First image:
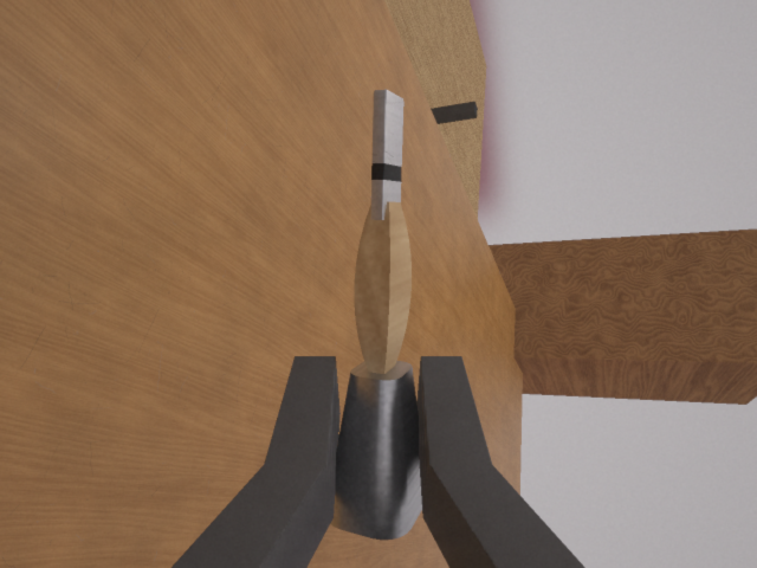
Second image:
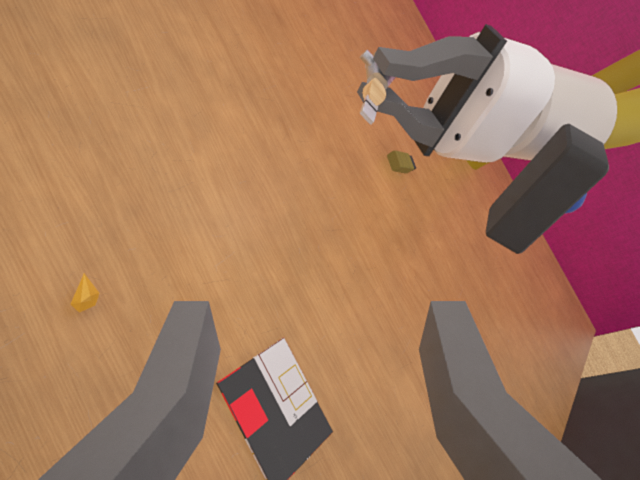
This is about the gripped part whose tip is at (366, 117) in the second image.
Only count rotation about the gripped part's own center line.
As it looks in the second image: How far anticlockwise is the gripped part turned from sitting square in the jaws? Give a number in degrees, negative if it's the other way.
-22
